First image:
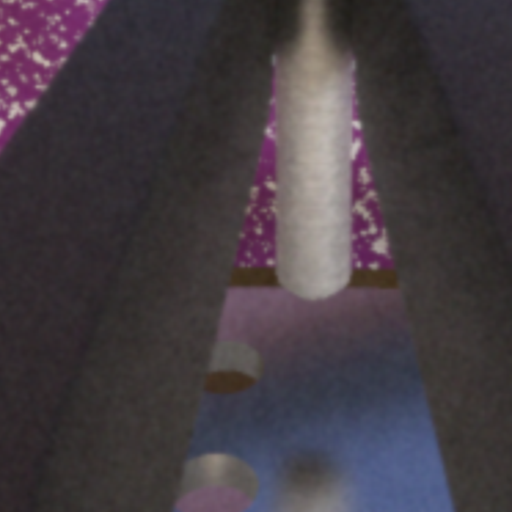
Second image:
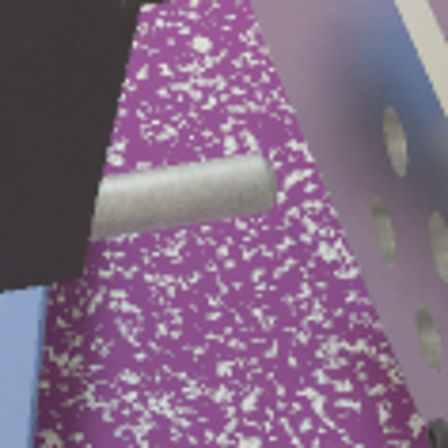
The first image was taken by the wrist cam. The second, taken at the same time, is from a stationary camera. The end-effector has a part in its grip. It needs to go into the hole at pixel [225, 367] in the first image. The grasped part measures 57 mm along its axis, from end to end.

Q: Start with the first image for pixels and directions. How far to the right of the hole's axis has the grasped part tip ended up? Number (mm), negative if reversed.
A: 9.5

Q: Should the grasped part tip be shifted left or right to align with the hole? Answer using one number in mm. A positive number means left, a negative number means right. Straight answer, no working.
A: 9.5

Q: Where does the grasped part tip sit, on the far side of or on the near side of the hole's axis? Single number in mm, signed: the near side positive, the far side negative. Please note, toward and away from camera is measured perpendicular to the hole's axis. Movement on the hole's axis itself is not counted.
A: 2.1

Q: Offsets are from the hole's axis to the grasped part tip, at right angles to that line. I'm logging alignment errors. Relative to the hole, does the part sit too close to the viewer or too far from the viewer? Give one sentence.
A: It sits too close to the viewer.

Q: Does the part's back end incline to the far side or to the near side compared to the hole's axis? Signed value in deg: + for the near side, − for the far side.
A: 1
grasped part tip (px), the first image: (313, 284)
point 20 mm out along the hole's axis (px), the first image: (223, 205)
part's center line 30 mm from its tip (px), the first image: (313, 24)
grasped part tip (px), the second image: (270, 180)
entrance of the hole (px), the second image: (383, 231)
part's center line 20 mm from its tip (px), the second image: (119, 205)
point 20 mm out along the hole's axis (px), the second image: (230, 257)
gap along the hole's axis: 11.8 mm
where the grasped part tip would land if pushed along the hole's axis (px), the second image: (360, 165)
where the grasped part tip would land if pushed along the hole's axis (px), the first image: (312, 379)
